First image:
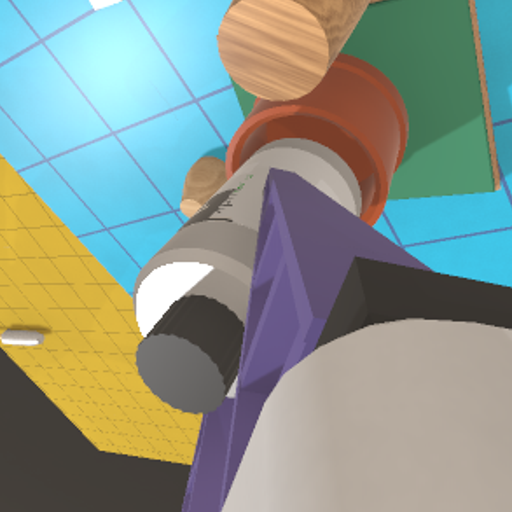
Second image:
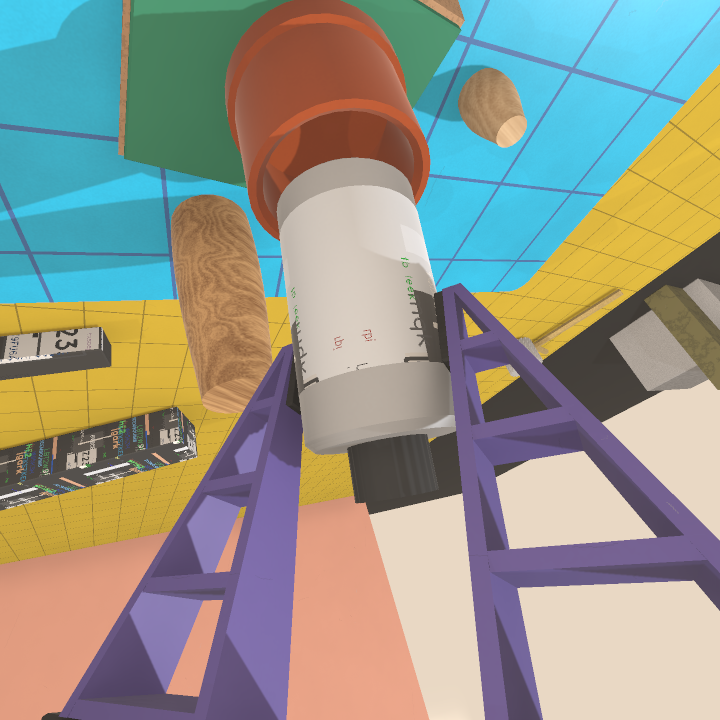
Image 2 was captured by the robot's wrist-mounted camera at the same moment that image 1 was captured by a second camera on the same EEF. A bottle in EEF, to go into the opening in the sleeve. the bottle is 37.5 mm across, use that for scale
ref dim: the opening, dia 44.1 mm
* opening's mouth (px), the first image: [303, 181]
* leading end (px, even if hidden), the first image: [301, 193]
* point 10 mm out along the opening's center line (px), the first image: [294, 199]
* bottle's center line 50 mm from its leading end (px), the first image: [237, 288]
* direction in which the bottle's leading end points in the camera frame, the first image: [0.36, -0.40, 0.84]
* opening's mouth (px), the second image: [342, 190]
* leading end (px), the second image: [344, 204]
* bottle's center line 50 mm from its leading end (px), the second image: [375, 376]
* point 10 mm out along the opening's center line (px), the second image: [349, 216]
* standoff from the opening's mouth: 6.3 mm
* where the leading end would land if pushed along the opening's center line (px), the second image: [339, 188]
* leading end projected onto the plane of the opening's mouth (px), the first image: [306, 182]
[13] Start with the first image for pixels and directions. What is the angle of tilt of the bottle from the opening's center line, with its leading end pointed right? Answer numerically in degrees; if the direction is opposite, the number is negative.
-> 5
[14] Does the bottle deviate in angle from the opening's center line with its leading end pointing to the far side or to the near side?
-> far side
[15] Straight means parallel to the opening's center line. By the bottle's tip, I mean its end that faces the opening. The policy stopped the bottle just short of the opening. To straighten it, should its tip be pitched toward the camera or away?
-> Its tip should be pitched toward the camera.
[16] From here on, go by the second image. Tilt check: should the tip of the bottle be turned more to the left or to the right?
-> left
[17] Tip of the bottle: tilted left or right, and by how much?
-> Right by 5°
